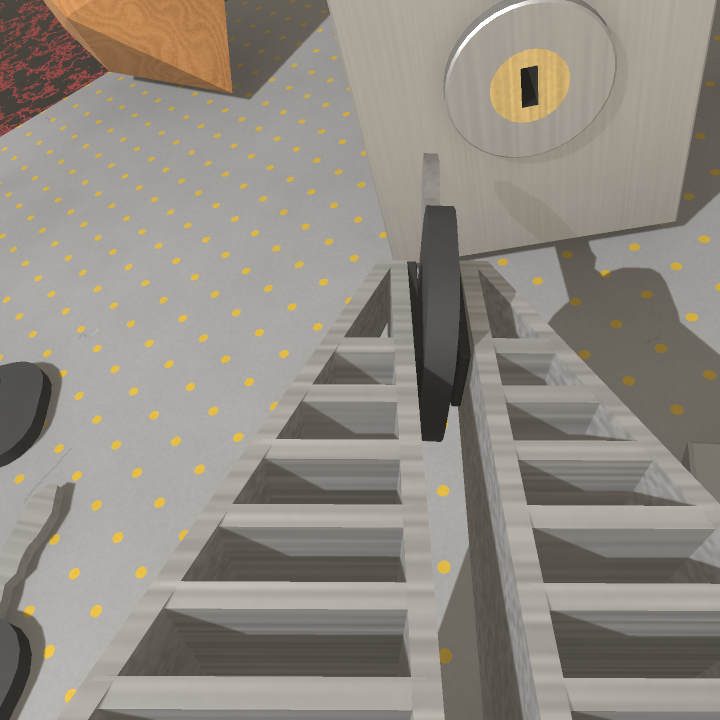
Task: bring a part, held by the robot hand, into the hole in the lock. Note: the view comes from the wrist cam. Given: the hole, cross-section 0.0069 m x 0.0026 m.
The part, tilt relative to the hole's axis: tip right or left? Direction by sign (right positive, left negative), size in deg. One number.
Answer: 2

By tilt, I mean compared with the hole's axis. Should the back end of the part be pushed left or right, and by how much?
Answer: Right, 2°

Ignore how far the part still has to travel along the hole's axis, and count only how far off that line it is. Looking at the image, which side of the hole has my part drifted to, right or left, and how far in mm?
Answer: Left, 17 mm

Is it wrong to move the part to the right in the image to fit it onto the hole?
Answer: No

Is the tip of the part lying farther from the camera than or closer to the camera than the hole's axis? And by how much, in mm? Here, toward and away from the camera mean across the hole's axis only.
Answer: Farther, 3 mm

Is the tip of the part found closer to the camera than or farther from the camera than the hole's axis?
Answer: Farther

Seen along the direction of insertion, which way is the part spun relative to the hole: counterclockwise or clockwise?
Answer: It's spun clockwise.

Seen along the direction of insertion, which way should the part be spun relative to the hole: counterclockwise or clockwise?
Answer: It should be spun counterclockwise.

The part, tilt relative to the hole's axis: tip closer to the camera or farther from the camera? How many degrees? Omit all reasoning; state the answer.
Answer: Farther, 4°

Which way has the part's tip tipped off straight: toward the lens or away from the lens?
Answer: Away from the lens, by 4°.

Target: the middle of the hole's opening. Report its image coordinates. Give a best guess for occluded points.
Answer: x=529, y=87

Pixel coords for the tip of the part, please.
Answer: x=430, y=158

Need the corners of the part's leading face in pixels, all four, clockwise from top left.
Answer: x=423, y=153, x=437, y=153, x=436, y=164, x=422, y=163

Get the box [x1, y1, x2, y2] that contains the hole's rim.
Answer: [520, 65, 538, 108]

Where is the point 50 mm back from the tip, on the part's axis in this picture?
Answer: x=434, y=406

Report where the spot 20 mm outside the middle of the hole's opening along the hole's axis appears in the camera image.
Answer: x=551, y=163

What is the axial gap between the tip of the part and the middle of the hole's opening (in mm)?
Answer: 8 mm

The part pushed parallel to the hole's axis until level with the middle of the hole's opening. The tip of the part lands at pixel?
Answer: x=427, y=129

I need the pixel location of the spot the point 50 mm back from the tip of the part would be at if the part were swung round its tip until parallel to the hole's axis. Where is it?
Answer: x=458, y=421
